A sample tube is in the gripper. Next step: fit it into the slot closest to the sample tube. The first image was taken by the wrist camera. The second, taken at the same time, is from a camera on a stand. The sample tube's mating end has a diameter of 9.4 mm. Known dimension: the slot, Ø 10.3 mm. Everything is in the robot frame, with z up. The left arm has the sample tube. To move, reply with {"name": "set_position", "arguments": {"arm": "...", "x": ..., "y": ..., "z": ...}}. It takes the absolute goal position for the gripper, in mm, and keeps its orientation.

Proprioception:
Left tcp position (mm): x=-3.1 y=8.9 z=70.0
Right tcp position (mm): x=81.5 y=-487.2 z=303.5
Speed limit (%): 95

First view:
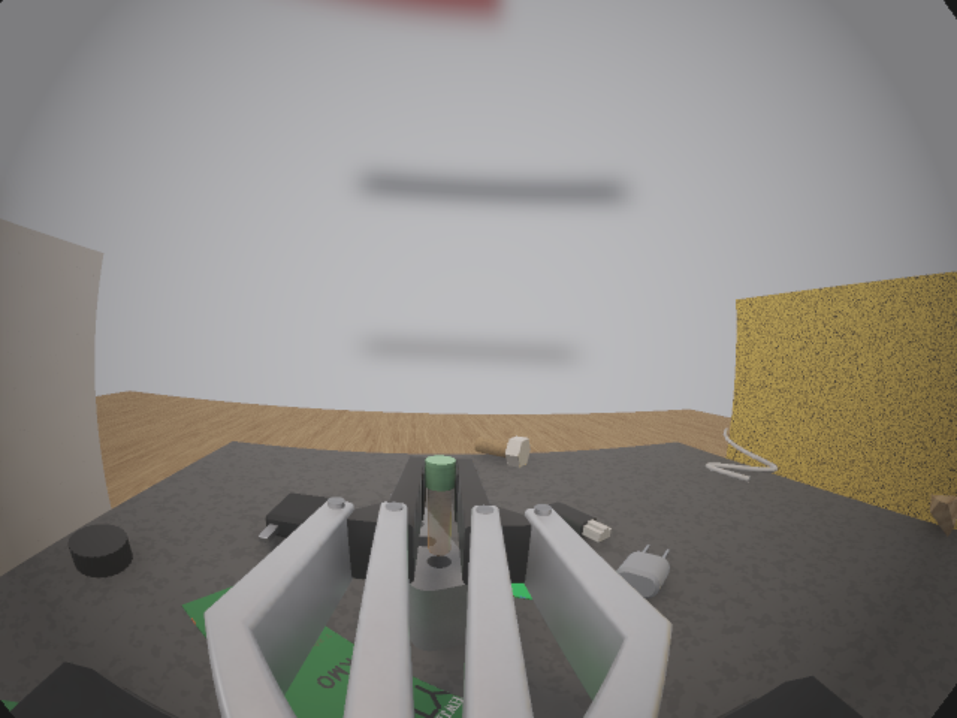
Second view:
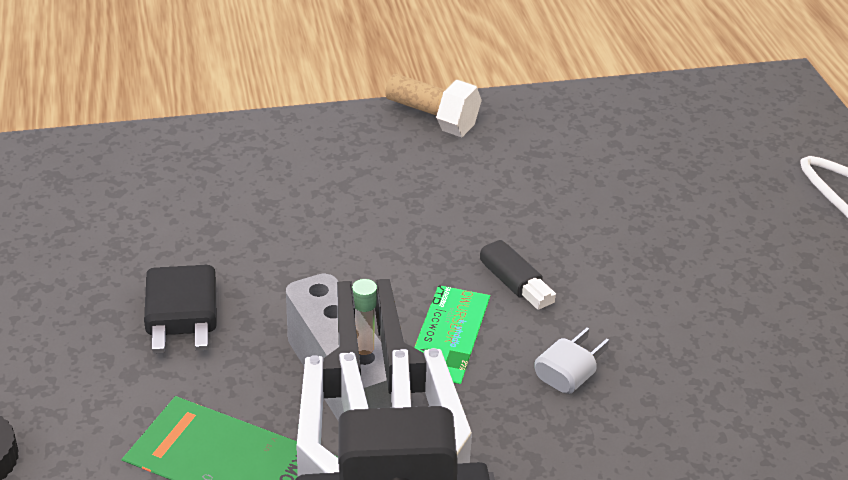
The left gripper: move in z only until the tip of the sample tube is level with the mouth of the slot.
{"name": "set_position", "arguments": {"arm": "left", "x": -3.1, "y": 8.9, "z": 64.0}}
